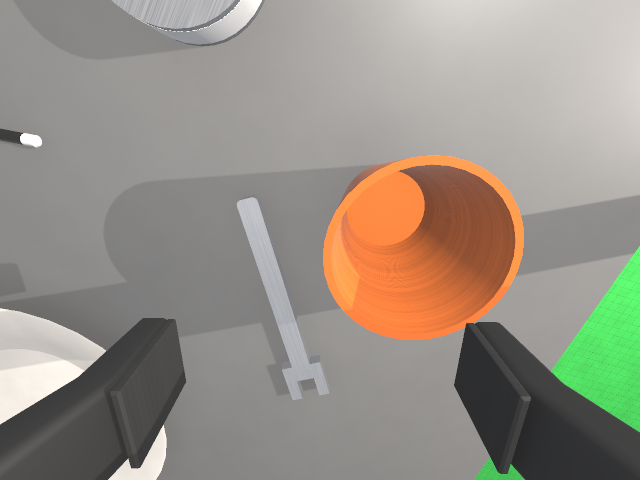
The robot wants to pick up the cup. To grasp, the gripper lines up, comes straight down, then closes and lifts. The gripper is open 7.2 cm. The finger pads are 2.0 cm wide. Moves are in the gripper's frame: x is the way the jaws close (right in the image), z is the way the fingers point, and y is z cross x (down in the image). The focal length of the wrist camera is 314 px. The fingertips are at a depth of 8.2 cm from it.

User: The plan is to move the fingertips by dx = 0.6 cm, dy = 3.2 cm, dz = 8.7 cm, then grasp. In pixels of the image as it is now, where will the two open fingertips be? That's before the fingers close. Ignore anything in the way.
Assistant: [266, 293] and [396, 294]

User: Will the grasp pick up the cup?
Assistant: No

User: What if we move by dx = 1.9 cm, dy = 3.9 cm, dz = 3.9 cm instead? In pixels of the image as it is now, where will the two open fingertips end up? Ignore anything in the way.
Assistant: [279, 366] and [451, 368]

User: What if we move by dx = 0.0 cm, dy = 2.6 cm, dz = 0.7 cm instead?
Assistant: [203, 404] and [435, 407]
